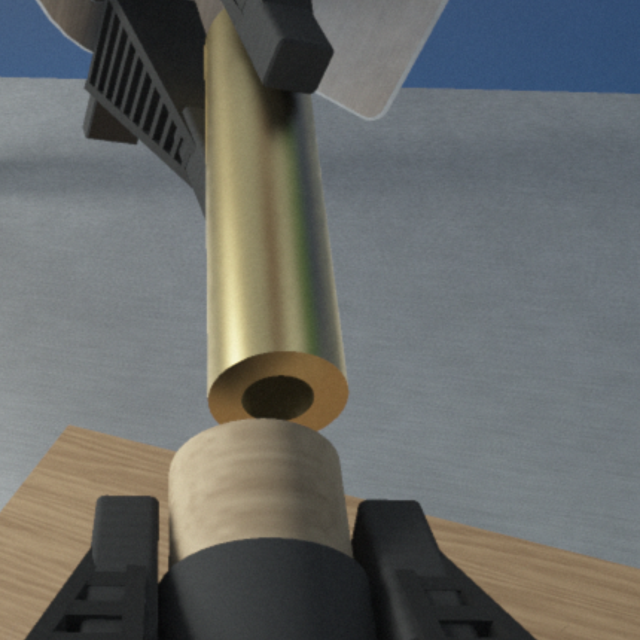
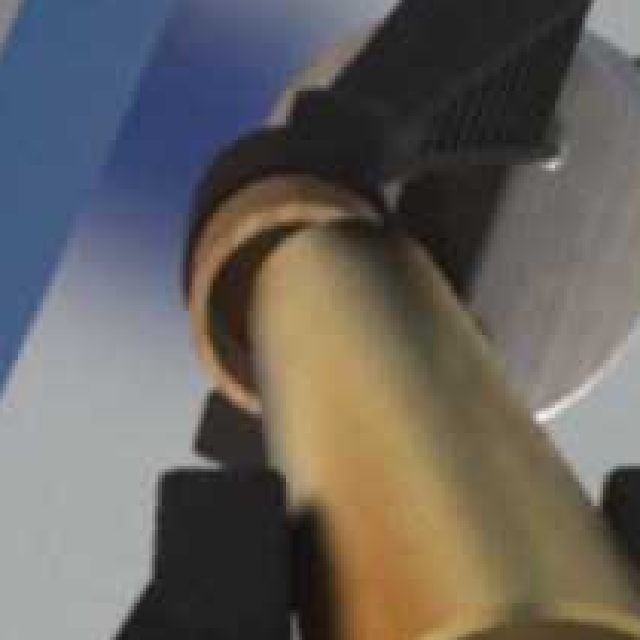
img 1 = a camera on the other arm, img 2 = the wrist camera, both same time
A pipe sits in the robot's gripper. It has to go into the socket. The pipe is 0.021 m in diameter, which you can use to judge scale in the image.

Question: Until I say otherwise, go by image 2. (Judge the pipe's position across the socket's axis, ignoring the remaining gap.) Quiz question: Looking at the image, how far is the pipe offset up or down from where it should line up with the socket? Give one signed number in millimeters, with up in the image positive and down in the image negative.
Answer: +3 mm
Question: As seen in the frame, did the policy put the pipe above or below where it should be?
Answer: Above
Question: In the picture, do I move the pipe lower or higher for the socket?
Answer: Move it lower in the picture.
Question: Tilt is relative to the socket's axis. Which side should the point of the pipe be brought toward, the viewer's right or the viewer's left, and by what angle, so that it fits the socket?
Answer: The viewer's right, 2.1°
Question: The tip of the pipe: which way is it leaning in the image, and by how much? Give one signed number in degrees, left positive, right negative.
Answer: 2.1°
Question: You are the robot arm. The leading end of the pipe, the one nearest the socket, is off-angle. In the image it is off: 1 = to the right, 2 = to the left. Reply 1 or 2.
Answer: 2
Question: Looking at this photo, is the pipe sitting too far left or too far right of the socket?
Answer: It's sitting too far right.
